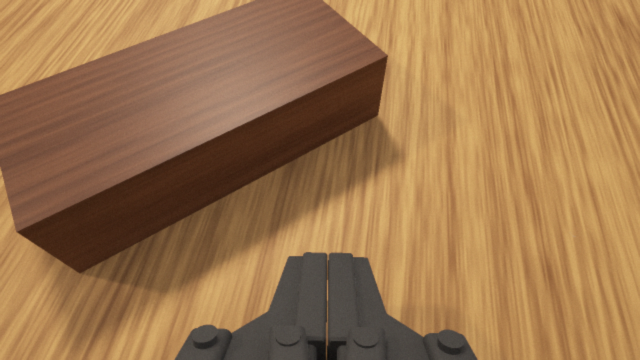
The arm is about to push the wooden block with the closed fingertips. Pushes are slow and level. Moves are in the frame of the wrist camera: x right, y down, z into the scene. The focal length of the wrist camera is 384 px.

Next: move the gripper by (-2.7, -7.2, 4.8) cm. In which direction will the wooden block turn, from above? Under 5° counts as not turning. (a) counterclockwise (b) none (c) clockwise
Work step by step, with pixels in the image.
The push goes from (327, 285) to (257, 69).
In the image, it goes mostly up.
The center of mass is at (205, 109). Projected to the push's height, it's at (203, 103).
The push's line passes right of the center of mass.
Pushing up, right of the center of mass, turns it counterclockwise.
Answer: a

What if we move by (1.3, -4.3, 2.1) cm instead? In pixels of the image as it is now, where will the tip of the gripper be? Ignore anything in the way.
(367, 134)

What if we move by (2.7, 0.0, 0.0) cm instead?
(426, 285)
